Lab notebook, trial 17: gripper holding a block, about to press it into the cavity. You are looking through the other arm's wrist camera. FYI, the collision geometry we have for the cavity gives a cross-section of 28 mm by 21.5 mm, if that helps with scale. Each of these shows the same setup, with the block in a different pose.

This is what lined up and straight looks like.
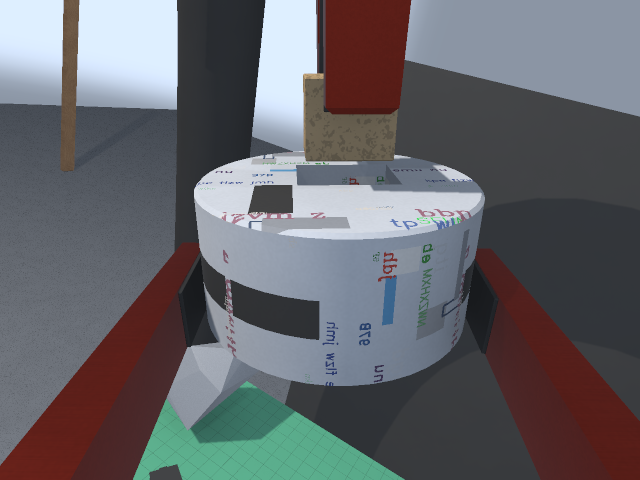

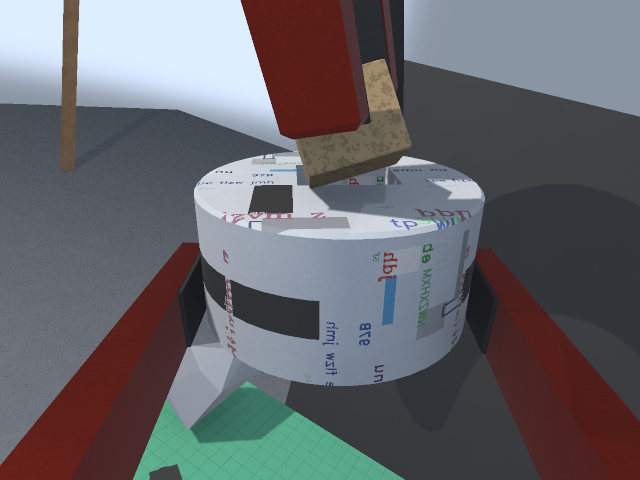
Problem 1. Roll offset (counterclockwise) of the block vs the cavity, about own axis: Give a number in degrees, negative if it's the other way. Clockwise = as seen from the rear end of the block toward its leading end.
2
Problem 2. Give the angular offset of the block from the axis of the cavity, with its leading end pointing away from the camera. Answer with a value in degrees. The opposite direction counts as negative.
-26
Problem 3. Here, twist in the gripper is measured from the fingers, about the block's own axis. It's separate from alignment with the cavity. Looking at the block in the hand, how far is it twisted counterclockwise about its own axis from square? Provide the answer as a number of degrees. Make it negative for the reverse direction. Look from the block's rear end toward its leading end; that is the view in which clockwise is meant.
31
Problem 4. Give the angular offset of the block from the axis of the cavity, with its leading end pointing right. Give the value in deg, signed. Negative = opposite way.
19
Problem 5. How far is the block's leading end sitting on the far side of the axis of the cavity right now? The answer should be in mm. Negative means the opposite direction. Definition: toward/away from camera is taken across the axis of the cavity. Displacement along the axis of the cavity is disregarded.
-20.4
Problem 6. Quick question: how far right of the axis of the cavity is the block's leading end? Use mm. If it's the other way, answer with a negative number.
3.0
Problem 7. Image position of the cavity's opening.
(345, 174)

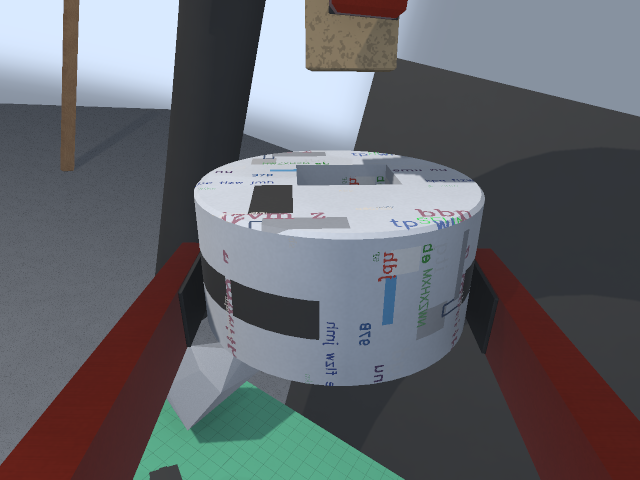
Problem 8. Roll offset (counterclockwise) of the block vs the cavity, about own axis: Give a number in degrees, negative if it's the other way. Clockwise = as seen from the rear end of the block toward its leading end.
-8
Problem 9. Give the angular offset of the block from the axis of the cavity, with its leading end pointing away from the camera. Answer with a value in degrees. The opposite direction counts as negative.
-5
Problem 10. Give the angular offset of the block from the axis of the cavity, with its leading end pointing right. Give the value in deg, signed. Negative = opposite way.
0
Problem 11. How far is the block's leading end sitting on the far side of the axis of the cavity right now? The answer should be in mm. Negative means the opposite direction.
7.3
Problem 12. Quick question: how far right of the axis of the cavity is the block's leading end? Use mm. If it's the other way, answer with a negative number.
0.4
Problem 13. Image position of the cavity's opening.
(345, 174)

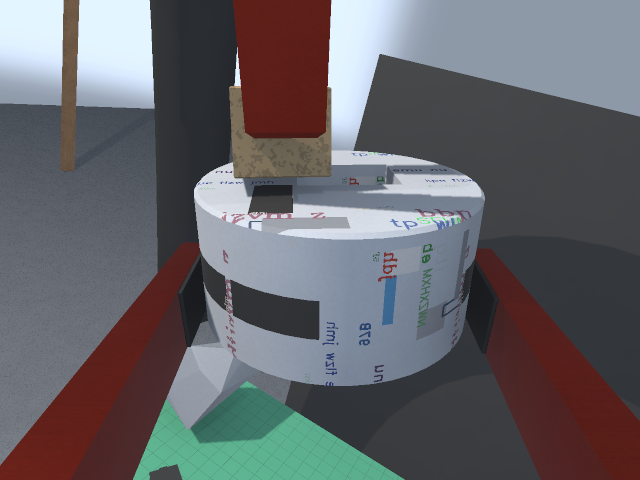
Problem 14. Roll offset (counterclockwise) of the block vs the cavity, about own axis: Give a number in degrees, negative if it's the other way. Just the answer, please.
4
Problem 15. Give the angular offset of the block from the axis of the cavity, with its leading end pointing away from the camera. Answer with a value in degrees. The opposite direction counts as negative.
-9
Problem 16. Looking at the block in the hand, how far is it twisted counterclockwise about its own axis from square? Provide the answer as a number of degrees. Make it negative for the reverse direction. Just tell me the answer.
4
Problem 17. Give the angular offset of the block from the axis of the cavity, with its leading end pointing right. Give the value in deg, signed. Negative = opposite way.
1
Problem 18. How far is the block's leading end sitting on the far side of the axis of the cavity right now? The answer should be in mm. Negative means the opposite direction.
-11.6
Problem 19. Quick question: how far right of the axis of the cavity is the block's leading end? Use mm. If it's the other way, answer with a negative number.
-17.4
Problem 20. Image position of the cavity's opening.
(345, 174)
